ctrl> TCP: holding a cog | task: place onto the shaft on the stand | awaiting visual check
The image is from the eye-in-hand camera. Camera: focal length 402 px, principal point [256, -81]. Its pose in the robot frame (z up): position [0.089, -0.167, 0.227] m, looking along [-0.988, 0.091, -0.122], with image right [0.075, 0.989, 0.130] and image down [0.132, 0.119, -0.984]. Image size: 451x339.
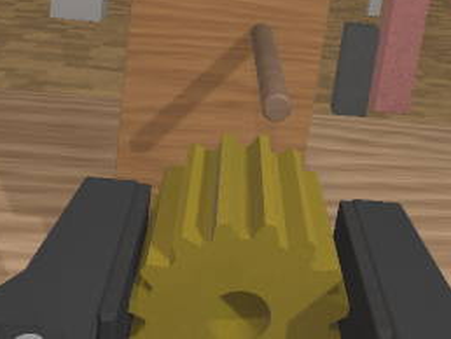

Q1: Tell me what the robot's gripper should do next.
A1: Swing the cog's rear end 2° to the right and 2° toward the viewer, pivoting on its leading end. Shift the cog 10.4 mm to the right and 2.7 mm away from the viewer. Then slide it straight on.
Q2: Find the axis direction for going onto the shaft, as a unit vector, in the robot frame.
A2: [-1.00, 0.00, 0.00]
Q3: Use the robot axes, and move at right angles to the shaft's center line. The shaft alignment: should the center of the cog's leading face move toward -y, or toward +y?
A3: +y
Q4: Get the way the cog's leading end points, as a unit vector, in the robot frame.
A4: [-1.00, 0.03, 0.05]
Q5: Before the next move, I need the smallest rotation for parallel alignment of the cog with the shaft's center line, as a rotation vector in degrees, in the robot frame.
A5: [0, -3, 2]
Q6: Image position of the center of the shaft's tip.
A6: [277, 109]
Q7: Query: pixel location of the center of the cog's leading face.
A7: [239, 208]
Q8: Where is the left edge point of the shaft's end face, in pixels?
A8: [265, 111]
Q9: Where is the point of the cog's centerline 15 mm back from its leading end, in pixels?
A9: [238, 303]
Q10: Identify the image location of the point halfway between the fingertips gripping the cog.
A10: [239, 240]
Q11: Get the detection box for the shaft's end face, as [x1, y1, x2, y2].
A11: [264, 97, 289, 120]
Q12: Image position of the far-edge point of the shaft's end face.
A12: [278, 120]
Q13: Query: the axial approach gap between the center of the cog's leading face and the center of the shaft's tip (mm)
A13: 30.7 mm
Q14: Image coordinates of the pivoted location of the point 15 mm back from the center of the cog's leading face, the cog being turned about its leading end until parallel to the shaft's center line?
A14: [242, 299]
